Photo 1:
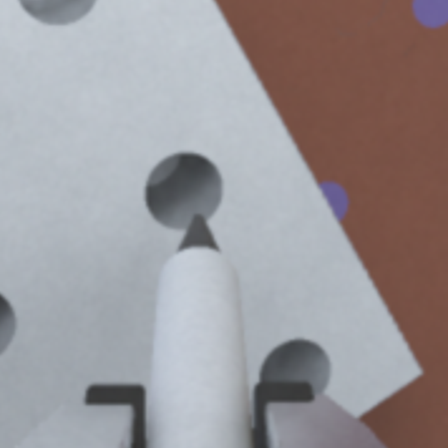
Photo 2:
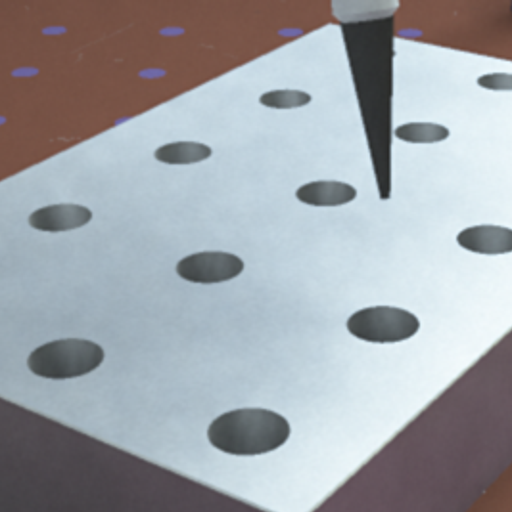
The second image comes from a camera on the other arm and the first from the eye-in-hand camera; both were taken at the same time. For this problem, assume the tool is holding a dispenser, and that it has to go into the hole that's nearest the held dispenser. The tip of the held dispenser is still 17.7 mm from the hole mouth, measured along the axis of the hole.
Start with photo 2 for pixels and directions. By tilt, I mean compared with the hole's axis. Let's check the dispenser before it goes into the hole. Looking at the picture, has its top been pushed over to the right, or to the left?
Left
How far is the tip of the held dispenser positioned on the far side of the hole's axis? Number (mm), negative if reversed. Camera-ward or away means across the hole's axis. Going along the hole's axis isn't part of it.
3.2
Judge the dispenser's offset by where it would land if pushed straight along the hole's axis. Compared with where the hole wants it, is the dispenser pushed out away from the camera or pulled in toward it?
Pushed out
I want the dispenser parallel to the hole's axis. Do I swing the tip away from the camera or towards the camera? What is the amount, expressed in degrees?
Away, 13.2°
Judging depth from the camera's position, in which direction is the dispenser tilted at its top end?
Away from the camera's position
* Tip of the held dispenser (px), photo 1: (198, 219)
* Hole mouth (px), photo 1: (184, 191)
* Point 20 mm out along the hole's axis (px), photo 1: (226, 235)
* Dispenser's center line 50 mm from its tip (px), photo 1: (199, 391)
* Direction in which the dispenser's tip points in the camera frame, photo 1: [-0.05, -0.26, 0.96]
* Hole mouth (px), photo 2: (383, 324)
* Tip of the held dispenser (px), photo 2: (385, 198)
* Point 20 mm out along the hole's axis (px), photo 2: (385, 192)
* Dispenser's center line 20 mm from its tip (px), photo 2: (368, 39)
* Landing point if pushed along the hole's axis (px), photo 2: (383, 313)
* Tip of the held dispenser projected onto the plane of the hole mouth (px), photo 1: (163, 181)
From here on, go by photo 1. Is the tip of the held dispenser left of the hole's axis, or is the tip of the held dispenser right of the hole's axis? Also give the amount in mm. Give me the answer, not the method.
Left, 2.8 mm
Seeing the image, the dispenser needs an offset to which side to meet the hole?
The right
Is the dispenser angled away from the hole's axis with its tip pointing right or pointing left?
Right
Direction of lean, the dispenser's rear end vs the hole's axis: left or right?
Left
